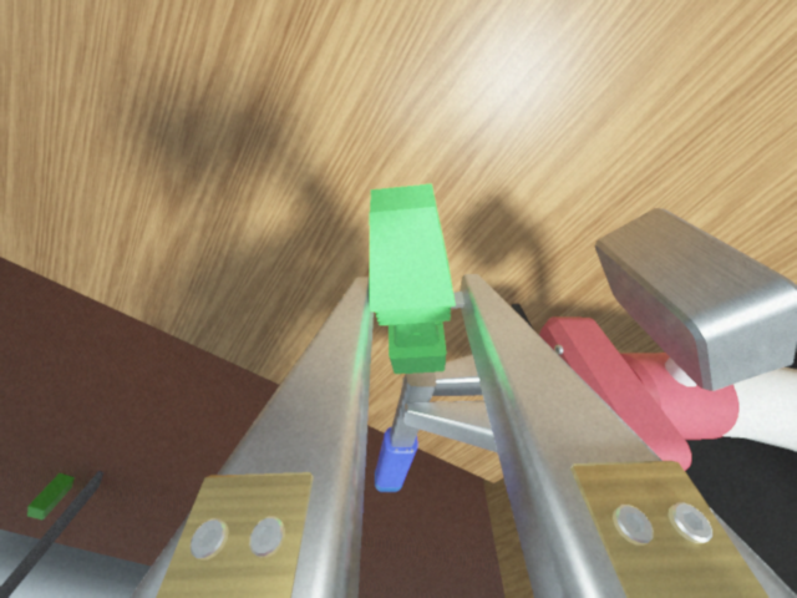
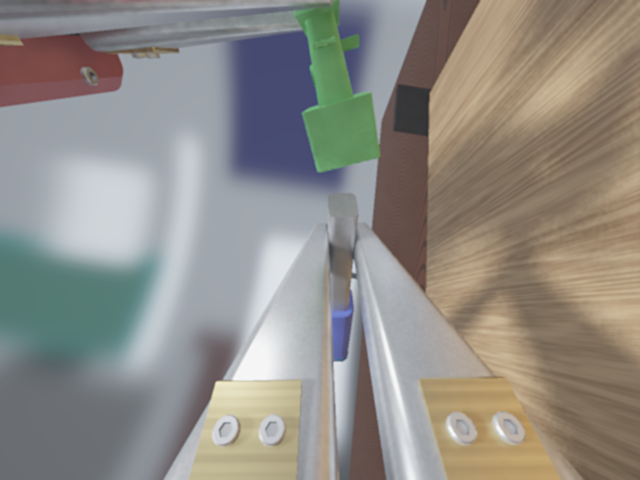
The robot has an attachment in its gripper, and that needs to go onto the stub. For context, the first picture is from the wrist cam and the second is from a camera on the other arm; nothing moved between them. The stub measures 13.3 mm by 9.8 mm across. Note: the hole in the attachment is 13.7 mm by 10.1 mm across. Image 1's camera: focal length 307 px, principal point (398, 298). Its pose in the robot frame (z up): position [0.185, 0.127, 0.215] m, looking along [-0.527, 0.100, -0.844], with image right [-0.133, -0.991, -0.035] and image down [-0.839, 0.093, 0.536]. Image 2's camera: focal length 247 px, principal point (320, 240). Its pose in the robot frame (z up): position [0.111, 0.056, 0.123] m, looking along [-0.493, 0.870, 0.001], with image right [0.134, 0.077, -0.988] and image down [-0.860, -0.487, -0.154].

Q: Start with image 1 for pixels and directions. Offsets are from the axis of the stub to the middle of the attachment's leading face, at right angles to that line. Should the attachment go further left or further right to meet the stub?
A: right
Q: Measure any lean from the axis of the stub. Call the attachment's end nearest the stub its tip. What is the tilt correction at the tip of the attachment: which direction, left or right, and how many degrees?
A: Left, 9°
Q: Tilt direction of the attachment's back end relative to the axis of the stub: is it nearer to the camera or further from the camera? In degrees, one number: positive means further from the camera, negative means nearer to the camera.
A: -18
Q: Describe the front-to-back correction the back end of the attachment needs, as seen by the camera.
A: Leaning away from the camera
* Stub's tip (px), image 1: (421, 377)
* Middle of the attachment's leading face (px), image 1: (418, 353)
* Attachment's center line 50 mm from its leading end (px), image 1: (410, 277)
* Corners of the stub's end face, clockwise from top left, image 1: (405, 367), (434, 368), (437, 387), (407, 386)
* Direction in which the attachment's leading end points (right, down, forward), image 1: [0.10, 0.58, 0.81]
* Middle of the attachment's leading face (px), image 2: (347, 156)
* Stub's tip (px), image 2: (342, 204)
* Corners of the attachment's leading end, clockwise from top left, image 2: (322, 155), (372, 143), (381, 157), (317, 173)
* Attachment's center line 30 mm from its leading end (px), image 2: (323, 34)
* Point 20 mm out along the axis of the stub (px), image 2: (345, 146)
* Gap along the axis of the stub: 14.9 mm
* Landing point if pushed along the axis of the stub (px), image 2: (345, 197)
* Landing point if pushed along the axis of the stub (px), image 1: (412, 374)
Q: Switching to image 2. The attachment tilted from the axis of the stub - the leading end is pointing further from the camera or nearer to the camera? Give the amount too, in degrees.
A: Nearer, 13°
